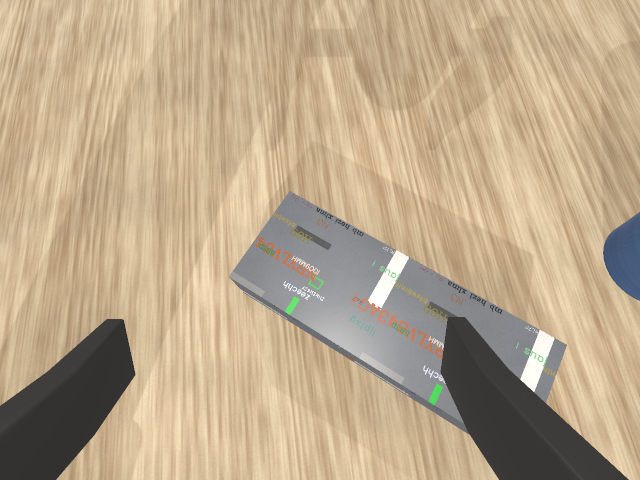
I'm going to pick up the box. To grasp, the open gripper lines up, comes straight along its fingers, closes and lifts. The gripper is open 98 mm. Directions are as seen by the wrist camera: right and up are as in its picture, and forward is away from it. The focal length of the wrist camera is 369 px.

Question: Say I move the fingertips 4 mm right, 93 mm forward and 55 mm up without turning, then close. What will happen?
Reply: It slips out of the fingers as they lift.
